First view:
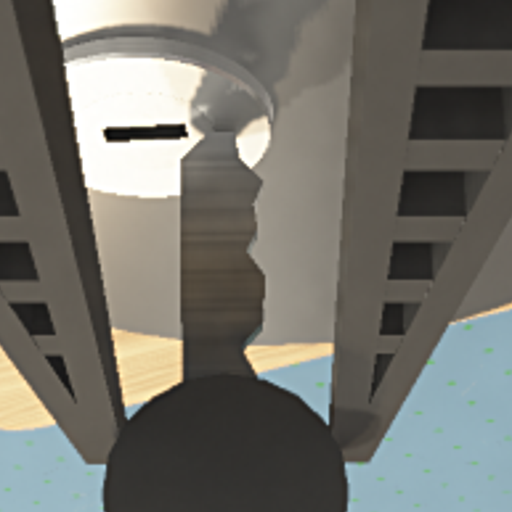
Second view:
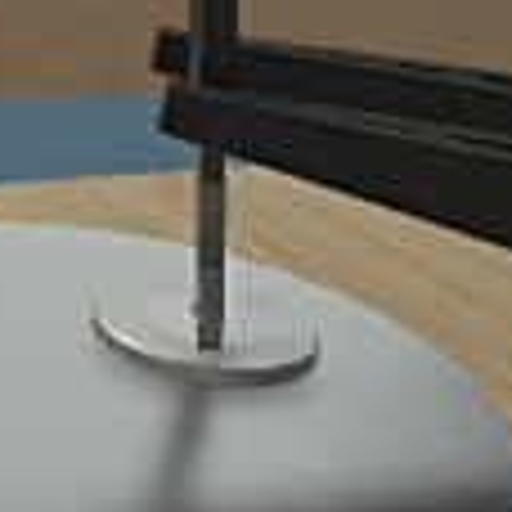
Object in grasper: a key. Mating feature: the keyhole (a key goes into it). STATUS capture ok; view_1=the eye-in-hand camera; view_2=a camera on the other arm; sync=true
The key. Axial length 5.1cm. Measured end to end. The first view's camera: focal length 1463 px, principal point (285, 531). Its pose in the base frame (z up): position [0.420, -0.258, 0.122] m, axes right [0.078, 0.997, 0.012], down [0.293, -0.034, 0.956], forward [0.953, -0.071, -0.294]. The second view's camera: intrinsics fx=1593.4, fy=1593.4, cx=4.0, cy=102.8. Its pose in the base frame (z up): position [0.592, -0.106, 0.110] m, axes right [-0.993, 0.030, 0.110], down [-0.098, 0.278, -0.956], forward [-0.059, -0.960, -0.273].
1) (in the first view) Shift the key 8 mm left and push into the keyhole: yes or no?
No. Tilt the key's rear end 8 degrees towards the camera, pivoting on its tip. Twist it 5 degrees counterclockwise, as seen from its rear end. Then make that move, and push it straight in.
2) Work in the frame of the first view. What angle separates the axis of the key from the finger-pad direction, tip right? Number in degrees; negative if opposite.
-1
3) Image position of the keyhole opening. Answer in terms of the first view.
(145, 132)
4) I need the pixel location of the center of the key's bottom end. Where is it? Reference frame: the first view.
(221, 137)
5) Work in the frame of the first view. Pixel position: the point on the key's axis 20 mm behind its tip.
(224, 317)
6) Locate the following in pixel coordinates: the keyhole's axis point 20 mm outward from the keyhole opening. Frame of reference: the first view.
(141, 303)
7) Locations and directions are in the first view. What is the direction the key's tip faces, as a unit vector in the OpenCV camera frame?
[-0.02, -0.99, 0.16]
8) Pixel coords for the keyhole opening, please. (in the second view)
(207, 319)
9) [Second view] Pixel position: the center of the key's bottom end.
(209, 344)
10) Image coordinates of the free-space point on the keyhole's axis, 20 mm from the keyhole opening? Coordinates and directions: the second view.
(232, 162)
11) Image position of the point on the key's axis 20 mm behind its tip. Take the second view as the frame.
(210, 179)
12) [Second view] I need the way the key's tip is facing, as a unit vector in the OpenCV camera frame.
[0.03, 0.96, 0.27]
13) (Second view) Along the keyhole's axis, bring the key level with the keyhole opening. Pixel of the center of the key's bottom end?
(209, 347)
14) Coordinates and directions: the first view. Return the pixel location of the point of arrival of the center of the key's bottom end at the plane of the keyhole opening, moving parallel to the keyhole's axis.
(221, 134)
